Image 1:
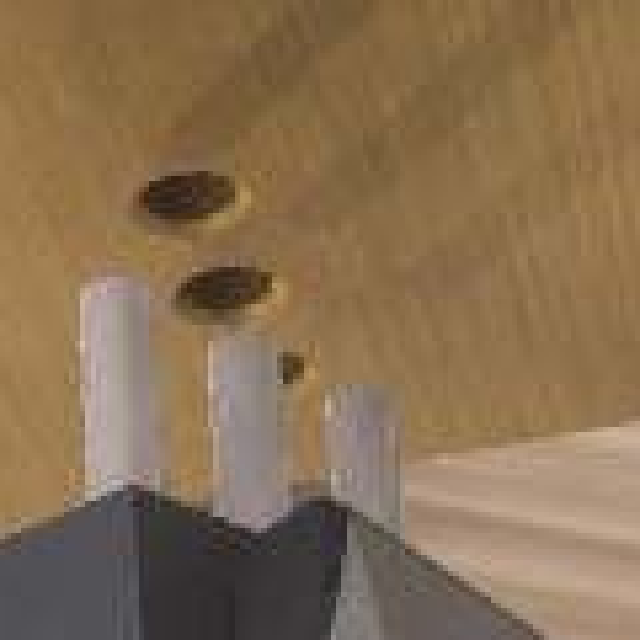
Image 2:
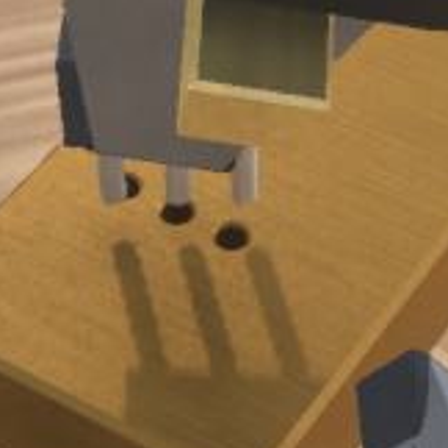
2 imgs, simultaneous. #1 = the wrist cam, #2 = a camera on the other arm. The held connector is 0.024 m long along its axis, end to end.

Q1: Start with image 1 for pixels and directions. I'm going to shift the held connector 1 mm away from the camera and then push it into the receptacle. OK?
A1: Not yet. Swing the held connector's rear end 3 degrees towards the camera, pivoting on its leading end. Roll it 30 degrees clockwise, as seen from its rear end. Then make that move, and guide it straight in.
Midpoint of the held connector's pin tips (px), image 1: [242, 350]
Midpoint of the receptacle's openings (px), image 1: [228, 296]
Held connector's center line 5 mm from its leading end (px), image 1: [249, 454]
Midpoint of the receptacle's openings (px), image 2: [176, 210]
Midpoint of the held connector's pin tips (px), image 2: [178, 196]
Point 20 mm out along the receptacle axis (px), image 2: [172, 86]
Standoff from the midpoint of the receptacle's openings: 3 mm
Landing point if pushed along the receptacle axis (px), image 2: [179, 214]
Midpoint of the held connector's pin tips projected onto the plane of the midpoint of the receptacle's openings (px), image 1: [236, 287]
